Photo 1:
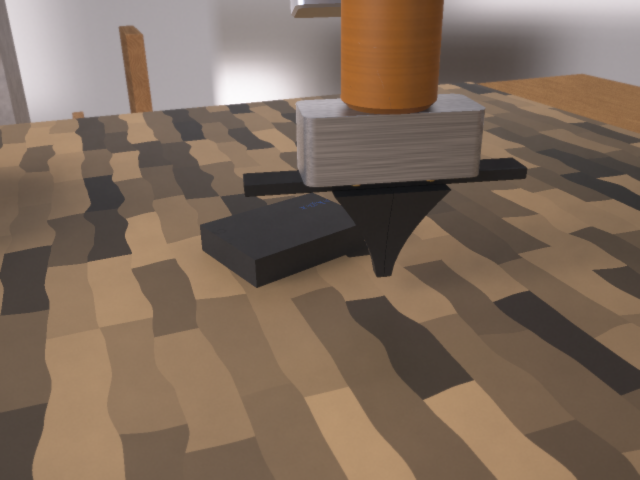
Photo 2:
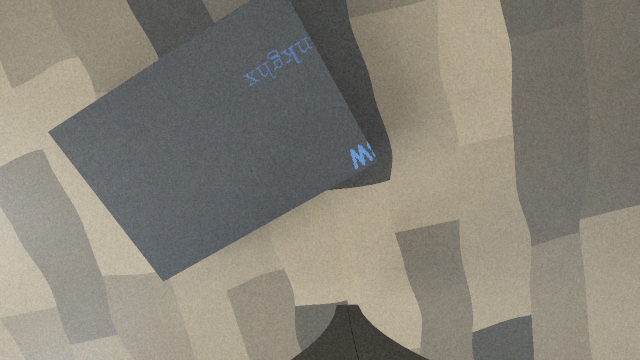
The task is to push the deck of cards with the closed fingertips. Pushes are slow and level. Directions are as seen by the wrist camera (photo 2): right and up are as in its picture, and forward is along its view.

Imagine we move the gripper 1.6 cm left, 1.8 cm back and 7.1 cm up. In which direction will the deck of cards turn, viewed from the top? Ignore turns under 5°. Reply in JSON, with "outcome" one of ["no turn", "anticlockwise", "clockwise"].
{"outcome": "anticlockwise"}
